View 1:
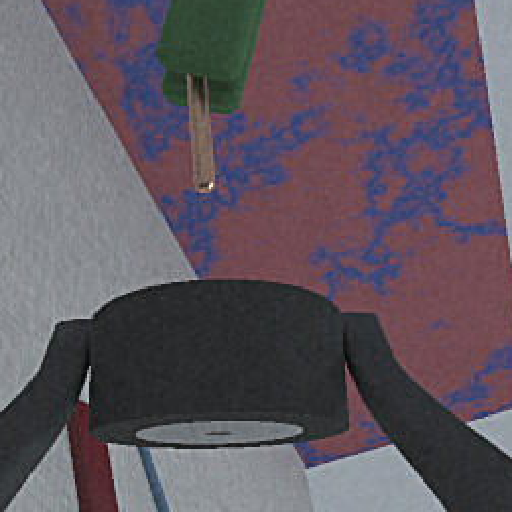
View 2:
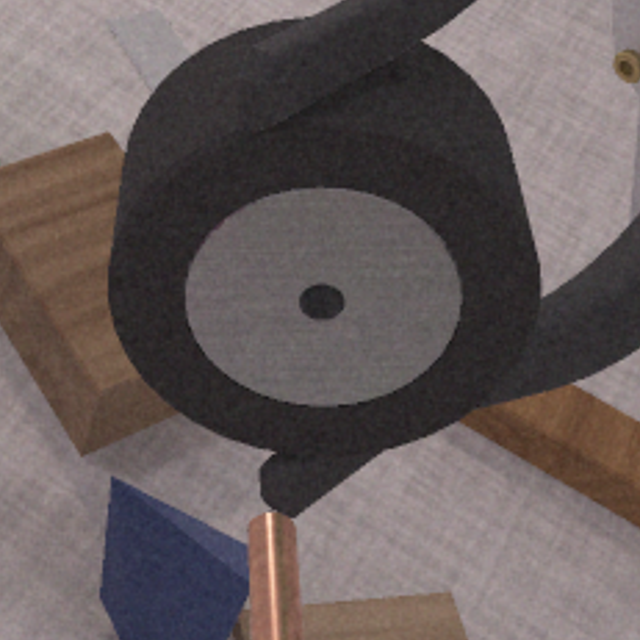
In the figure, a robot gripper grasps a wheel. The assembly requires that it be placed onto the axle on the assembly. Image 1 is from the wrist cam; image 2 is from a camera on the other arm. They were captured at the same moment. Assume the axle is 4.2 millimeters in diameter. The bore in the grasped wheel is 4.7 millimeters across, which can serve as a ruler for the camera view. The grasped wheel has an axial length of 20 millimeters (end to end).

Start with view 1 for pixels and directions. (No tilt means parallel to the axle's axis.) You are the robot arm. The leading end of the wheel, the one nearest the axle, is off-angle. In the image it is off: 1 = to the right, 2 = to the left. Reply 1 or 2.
1
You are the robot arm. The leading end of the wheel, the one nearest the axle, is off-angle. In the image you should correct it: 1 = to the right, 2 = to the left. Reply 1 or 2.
2
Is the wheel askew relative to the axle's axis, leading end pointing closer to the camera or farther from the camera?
Farther
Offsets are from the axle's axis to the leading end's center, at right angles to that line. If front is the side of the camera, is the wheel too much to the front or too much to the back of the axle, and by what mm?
Too much to the front, 6 mm.
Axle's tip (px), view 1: (205, 190)
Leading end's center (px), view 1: (216, 318)
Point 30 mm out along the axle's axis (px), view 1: (218, 338)
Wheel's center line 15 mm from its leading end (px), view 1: (218, 401)
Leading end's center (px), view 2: (321, 302)
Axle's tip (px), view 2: (271, 522)
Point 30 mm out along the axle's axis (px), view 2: (258, 289)
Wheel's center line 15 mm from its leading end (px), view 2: (317, 215)
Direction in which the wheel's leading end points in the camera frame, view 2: [-0.08, 0.48, -0.87]
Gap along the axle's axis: 28 mm
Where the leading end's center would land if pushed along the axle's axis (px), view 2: (344, 521)
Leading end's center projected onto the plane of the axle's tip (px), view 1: (204, 176)
